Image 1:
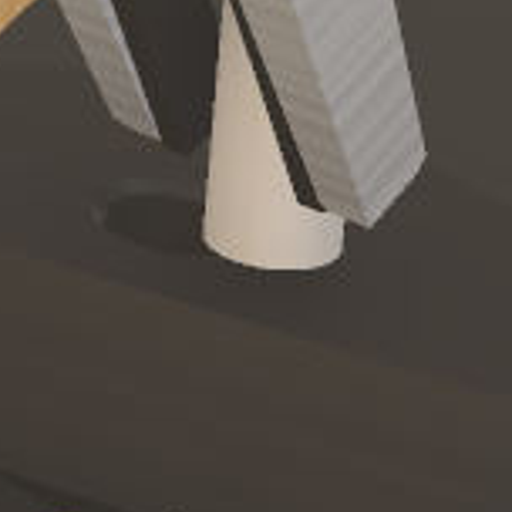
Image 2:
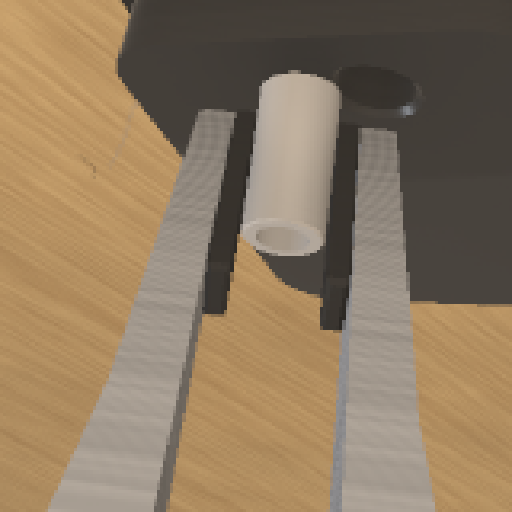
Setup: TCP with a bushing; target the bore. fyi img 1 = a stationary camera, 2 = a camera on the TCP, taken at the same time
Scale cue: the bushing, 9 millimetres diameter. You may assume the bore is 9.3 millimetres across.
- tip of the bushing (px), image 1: (272, 240)
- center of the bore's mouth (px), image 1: (172, 215)
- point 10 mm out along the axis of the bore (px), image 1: (194, 76)
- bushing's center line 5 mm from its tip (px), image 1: (278, 168)
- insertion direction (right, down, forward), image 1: [-0.13, 0.96, 0.23]
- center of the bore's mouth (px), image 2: (374, 93)
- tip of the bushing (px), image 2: (301, 94)
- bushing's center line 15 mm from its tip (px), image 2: (285, 213)
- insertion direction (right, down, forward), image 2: [0.23, -0.89, 0.40]
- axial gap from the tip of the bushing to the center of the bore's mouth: 2 mm
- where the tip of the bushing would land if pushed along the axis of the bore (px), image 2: (303, 81)
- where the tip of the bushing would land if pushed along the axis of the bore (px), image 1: (268, 264)

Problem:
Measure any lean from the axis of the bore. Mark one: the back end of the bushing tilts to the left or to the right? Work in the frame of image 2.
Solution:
right

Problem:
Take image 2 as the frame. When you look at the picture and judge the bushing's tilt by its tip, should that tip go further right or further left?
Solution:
The tip should go further right.

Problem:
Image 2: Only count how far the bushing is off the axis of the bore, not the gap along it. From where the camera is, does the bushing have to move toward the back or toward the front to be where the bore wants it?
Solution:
front

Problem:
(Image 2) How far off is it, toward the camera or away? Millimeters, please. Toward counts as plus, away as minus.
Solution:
-1 mm

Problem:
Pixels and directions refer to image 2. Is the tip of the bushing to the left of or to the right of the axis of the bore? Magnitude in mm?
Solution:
left, 8 mm

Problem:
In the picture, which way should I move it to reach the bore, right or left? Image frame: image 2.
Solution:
right
